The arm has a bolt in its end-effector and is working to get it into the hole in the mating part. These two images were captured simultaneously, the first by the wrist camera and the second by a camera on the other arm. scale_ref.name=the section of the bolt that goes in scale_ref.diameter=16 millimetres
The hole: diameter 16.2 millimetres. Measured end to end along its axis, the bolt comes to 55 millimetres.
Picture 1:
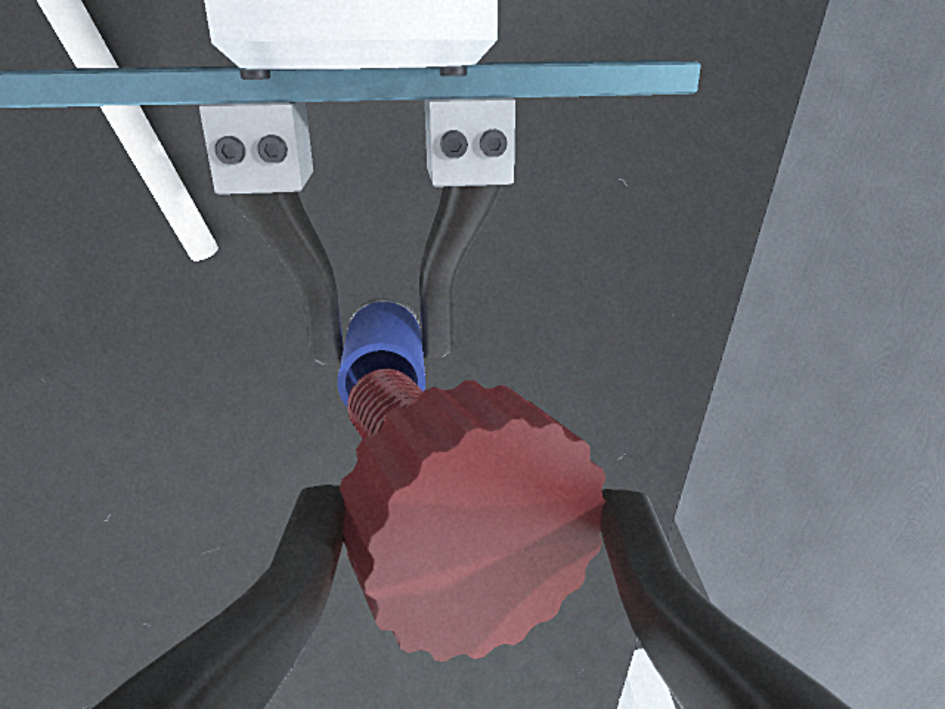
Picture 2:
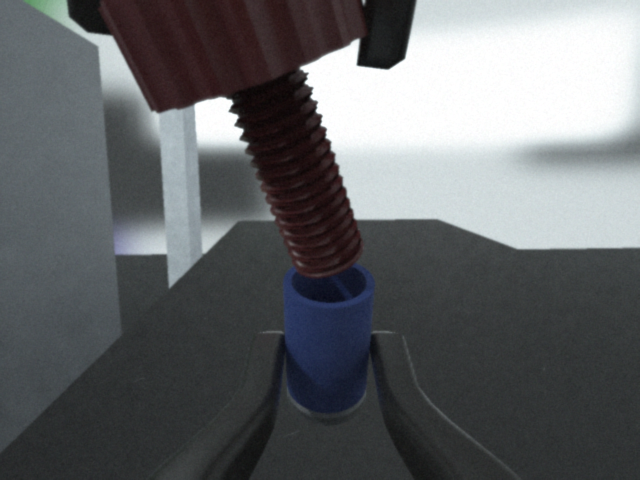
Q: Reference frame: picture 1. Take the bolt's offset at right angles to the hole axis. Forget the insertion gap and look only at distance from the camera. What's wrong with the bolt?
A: Too far from the camera.
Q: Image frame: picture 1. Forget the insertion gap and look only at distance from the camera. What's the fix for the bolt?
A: Move it toward the camera.
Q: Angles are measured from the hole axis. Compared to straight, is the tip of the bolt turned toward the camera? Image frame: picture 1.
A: No
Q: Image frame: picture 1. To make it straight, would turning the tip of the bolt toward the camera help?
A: Yes
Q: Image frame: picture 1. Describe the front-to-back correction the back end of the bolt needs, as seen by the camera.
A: Leaning away from the camera
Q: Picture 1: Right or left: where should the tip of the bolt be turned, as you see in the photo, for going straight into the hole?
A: right
